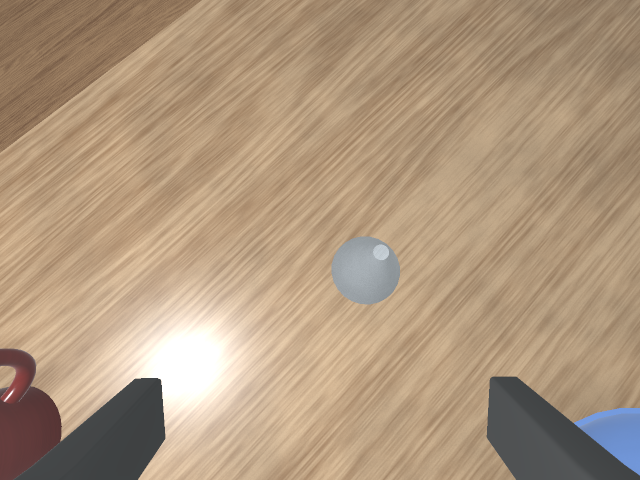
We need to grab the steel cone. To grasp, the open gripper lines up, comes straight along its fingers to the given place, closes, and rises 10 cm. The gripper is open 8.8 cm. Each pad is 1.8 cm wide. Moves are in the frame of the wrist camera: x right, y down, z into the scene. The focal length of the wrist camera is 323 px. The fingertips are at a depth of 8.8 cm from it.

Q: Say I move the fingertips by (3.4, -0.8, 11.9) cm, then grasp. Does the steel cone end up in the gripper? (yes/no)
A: no

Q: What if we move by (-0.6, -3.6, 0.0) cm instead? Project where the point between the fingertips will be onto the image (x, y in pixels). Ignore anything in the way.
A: (301, 276)

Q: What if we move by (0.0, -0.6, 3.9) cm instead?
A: (323, 341)

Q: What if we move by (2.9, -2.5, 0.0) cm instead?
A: (432, 317)

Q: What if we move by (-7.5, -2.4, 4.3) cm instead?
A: (137, 295)

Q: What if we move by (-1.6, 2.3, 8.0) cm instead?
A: (292, 371)

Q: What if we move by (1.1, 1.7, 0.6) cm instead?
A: (361, 455)
